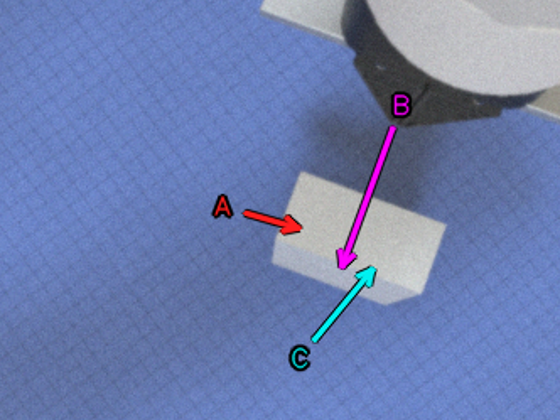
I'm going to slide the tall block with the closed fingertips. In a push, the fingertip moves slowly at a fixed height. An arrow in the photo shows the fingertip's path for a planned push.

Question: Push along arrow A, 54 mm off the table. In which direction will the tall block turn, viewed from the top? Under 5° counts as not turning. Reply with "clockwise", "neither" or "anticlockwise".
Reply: neither
